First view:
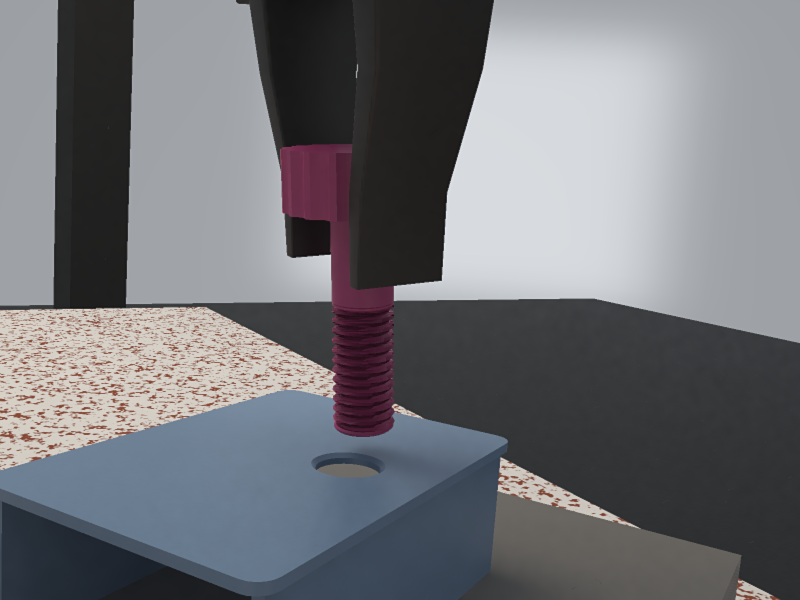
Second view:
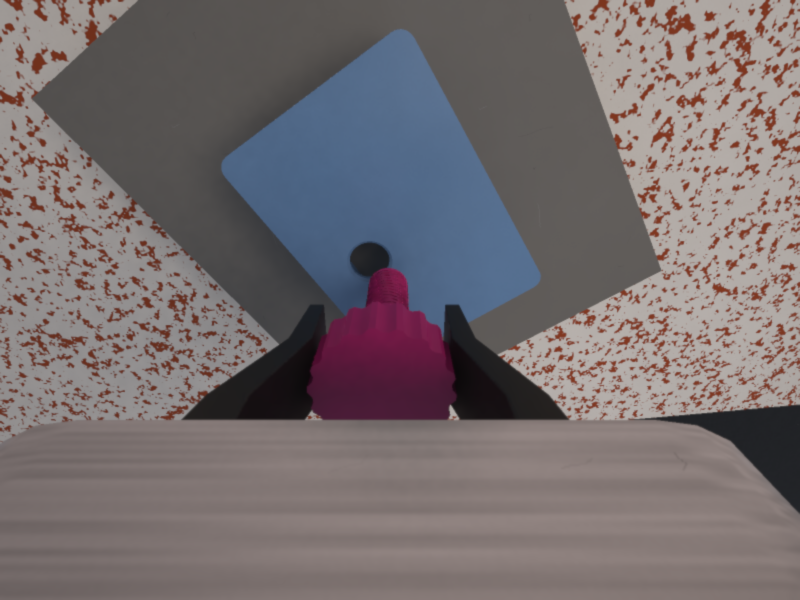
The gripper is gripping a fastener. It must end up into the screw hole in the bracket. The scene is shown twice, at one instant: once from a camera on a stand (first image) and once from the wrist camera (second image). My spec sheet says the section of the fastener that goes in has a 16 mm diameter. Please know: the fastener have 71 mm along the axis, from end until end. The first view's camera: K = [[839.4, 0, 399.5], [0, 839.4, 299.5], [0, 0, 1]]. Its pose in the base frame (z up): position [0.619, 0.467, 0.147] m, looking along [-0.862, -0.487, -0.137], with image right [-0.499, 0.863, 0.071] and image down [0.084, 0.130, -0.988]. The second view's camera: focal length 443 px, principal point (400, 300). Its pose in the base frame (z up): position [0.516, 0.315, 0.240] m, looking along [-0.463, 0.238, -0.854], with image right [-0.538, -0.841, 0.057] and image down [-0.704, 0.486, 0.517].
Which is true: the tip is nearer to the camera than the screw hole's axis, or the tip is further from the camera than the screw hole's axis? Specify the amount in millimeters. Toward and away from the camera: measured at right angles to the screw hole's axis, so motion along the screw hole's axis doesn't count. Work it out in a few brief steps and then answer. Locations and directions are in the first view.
The first view: tip at (363, 426), screw hole at (348, 464)
The second view: tip at (388, 285), screw hole at (369, 262)
Let g be the gap along the axis, d the offset away from the first view's camera, and s the offset to the right in the first view
s ≈ 3.2 mm
In the first view it looks 9.9 mm out along the axis: 0.94 g + 0.33 d = 9.9
In the second view it looks 7.5 mm across the axis (right is positive): 0.92 d - 0.4 s = 7.5
Solving: g = 7.2 mm, d = 9.5 mm
=> Further, 9.5 mm

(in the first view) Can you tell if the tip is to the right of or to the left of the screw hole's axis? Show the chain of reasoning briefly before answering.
Tip at (363, 426), screw hole at (348, 464)
Gap along the axis ≈ 7.2 mm
Pushed straight in, it lands at (362, 452)
Its miss has a component of 12.8 px to the right
Scale that way ≈ 3.95 px/mm
Offset = 12.8 / 3.95 = 3.2 mm
=> Right

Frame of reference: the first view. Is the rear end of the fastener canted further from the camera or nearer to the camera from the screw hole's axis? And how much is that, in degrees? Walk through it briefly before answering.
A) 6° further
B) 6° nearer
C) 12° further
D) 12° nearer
Tip at (363, 426)
30 mm back along its center line: (362, 313)
If it were straight, that would be at (371, 311)
The difference has a component of 1.8 px nearer to the camera
At about 0.61 px/mm, that's 1.8 / 0.61 = 3.0 mm
Its rear end leans asin(3.0 / 30) = 6° that way, so its tip points further from the camera
=> B

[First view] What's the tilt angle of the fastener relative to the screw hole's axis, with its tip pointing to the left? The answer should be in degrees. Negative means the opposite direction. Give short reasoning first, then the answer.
Tip at (363, 426)
30 mm back along its center line: (362, 313)
If it were straight, that would be at (371, 311)
The difference has a component of 8.6 px to the left
At about 3.98 px/mm, that's 8.6 / 3.98 = 2.2 mm
Its rear end leans asin(2.2 / 30) = 4° that way, so its tip points to the right
=> -4
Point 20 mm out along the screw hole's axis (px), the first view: (353, 385)
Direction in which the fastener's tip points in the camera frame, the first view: [0.00, 0.97, 0.24]
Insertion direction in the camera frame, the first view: [-0.07, 0.99, 0.14]
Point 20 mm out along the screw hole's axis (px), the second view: (369, 286)
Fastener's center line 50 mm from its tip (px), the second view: (384, 351)
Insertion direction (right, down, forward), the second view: [-0.06, -0.52, 0.85]
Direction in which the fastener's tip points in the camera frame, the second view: [0.00, -0.42, 0.91]
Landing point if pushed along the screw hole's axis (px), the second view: (387, 276)
